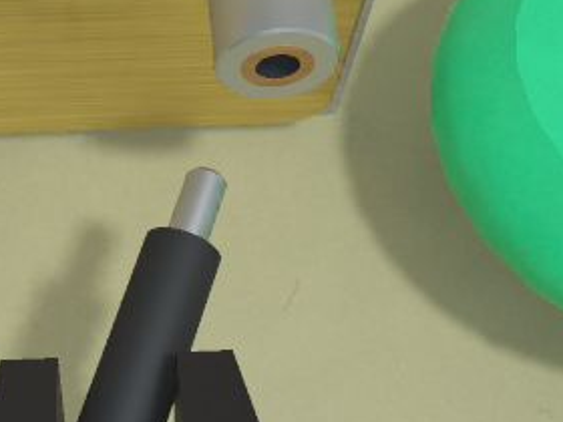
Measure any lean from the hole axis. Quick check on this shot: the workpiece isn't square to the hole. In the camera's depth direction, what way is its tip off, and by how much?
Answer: Away from the camera, 4°
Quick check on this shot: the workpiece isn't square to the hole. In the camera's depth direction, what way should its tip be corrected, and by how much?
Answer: Toward the camera, 4°
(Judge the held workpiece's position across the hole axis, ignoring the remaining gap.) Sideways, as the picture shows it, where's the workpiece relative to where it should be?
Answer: Too far left
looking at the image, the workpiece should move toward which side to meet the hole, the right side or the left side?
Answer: the right side
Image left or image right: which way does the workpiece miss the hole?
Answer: Image left
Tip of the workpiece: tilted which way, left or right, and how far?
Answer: 21° to the right
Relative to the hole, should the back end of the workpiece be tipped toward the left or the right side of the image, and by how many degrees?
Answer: Toward the right side, 21 degrees
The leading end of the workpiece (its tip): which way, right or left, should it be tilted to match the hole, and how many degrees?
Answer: Left, 21°
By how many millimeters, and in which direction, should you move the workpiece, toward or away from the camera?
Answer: 5.7 mm toward the camera
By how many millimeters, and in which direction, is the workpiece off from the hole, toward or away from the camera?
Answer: 5.7 mm away from the camera
